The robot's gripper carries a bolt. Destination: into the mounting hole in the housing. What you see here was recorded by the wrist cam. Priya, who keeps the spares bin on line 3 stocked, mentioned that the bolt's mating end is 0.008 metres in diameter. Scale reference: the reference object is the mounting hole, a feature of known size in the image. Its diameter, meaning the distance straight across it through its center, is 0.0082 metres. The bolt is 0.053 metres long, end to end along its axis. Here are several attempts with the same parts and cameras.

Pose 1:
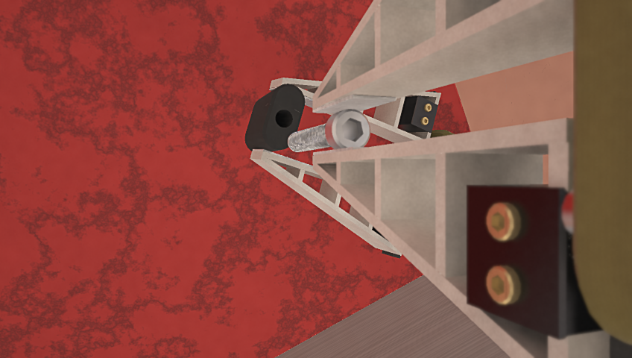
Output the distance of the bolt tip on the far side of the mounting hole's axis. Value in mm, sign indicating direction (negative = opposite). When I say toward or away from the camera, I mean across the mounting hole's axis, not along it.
-7
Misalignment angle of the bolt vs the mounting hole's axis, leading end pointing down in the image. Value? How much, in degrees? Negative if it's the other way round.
0
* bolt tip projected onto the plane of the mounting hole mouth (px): (277, 146)

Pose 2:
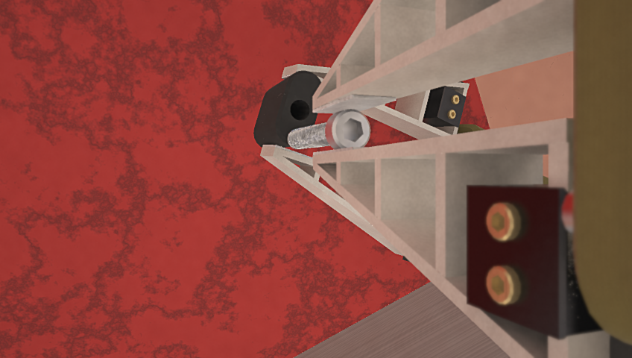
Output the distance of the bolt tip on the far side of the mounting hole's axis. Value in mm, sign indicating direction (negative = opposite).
-5
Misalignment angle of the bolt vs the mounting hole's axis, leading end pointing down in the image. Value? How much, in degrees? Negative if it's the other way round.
-1
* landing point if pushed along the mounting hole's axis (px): (295, 139)

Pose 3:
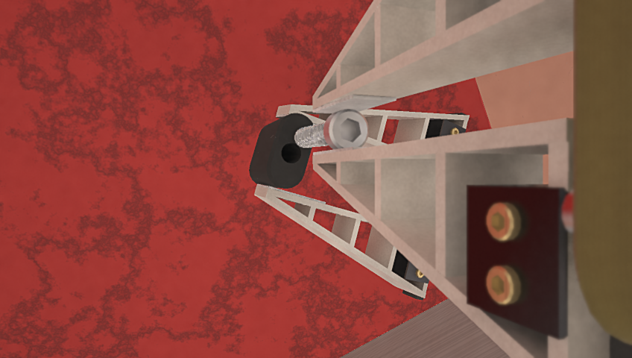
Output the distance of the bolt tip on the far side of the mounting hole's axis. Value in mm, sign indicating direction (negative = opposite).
6
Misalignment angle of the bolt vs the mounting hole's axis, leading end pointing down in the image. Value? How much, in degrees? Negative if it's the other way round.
-2
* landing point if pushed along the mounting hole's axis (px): (302, 138)

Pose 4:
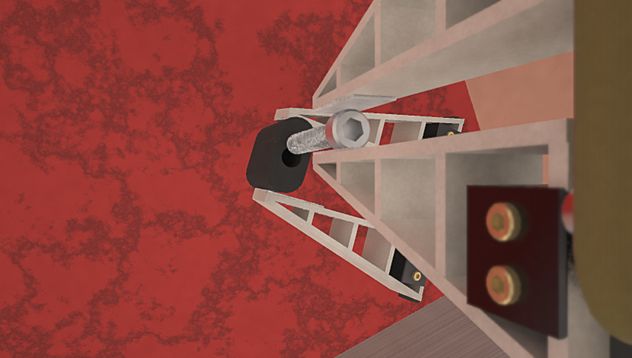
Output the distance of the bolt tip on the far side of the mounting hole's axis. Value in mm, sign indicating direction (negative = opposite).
3
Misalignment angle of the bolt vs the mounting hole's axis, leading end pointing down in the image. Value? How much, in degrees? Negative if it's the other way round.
1
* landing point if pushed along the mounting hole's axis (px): (295, 144)

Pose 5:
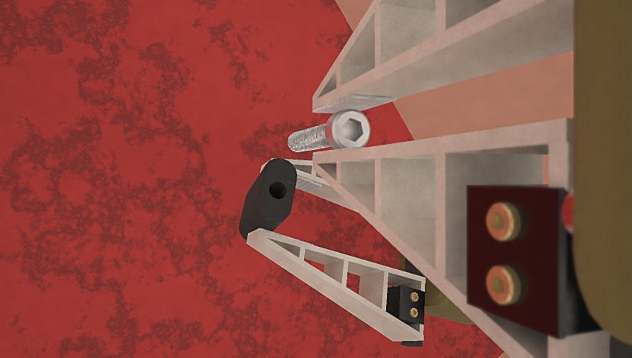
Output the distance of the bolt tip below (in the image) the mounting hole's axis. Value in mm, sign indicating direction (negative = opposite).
-9
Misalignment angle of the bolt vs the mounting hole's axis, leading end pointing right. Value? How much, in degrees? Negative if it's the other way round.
-1
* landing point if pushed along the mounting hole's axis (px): (275, 170)

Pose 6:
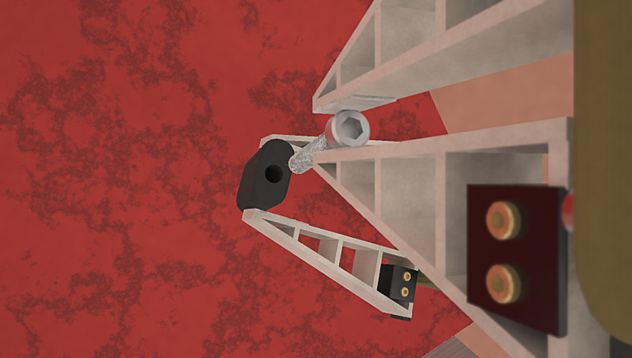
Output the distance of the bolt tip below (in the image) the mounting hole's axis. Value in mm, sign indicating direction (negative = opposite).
0
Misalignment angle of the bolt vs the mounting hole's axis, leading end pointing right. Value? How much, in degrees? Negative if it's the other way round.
0
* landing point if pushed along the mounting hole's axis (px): (282, 174)

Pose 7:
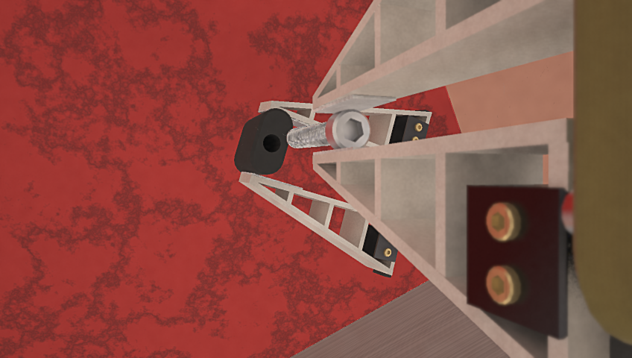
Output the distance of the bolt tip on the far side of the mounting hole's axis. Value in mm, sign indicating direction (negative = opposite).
2
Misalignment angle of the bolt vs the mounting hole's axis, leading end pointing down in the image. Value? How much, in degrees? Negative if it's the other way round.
-2
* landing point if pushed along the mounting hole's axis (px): (275, 143)
